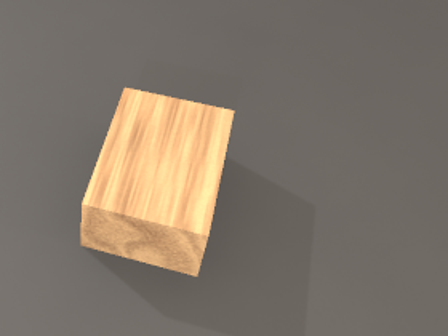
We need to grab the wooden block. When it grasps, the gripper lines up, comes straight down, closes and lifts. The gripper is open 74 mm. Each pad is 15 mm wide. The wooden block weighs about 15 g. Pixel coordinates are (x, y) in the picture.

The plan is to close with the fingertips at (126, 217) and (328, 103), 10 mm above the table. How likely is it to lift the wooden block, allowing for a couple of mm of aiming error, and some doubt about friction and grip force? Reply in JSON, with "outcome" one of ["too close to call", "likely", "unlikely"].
{"outcome": "unlikely"}
